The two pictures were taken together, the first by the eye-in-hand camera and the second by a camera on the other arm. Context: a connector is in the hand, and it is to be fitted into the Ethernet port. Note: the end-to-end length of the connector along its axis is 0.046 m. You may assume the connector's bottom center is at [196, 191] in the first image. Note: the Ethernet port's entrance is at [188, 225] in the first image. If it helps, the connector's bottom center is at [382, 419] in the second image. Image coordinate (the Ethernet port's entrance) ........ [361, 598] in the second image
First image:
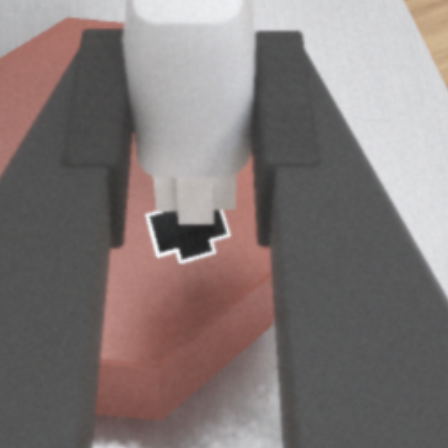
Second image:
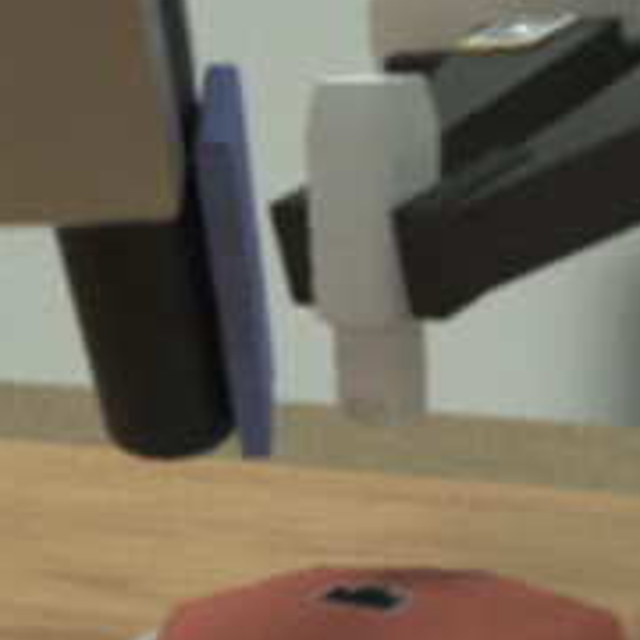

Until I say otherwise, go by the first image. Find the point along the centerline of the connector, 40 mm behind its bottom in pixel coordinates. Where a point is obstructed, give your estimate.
[189, 18]
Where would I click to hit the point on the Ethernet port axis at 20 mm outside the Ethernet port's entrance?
[188, 173]
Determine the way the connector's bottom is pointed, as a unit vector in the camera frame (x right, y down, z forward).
[-0.04, 0.68, 0.74]
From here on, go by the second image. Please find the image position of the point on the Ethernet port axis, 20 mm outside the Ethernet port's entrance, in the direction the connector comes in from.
[361, 467]
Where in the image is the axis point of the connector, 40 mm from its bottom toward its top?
[371, 127]
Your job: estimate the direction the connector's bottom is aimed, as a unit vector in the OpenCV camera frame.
[0.03, 0.90, 0.43]
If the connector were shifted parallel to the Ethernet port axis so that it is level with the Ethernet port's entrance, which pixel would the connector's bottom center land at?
[381, 587]
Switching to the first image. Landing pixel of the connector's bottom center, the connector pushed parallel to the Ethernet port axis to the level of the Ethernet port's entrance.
[195, 258]
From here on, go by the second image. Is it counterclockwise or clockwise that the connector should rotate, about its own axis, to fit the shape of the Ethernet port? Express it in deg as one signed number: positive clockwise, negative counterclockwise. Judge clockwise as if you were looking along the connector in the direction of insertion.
-16
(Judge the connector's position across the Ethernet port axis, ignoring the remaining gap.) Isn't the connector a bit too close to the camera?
No
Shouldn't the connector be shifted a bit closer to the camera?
Yes
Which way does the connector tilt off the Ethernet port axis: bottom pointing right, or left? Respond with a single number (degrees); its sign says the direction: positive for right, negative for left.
2
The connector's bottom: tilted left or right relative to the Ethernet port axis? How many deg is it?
Right, 2 deg
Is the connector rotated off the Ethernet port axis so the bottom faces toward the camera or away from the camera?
Away
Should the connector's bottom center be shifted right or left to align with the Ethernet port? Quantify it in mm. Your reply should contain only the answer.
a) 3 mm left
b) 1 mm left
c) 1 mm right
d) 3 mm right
a
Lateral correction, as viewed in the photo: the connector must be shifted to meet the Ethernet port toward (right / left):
Left
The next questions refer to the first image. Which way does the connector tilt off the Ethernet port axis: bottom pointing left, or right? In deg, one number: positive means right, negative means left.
2
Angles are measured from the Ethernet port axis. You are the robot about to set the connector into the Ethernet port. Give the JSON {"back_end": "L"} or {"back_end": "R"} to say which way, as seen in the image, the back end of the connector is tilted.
{"back_end": "L"}
